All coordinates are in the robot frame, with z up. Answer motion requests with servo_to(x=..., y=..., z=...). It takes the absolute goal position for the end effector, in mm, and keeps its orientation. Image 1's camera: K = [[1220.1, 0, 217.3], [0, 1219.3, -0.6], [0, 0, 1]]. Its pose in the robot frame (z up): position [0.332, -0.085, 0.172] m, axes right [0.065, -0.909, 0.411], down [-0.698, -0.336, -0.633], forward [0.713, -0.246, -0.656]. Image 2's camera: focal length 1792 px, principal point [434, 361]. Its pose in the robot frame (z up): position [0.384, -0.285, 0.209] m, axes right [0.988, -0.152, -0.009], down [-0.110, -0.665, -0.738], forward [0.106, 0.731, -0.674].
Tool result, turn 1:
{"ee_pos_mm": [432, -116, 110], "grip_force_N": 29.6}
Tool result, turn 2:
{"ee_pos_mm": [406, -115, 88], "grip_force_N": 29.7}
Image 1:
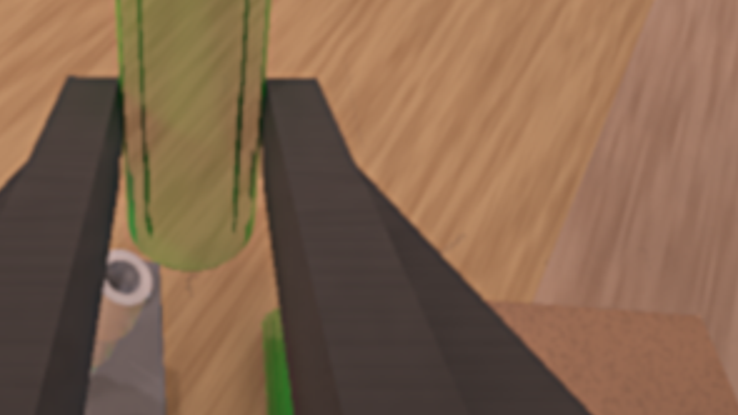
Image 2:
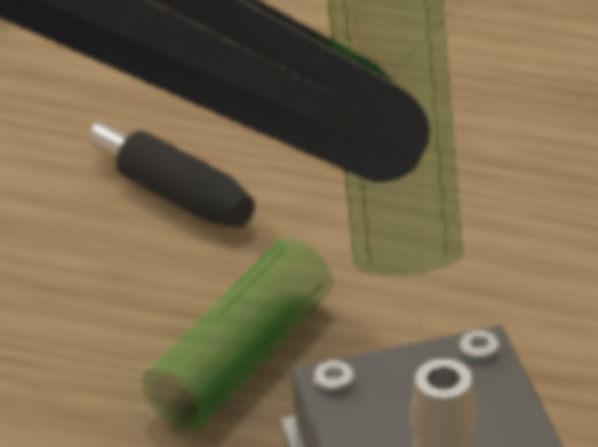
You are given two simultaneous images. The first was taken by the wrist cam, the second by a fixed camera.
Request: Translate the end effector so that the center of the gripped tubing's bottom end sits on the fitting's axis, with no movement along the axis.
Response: servo_to(x=410, y=-115, z=88)
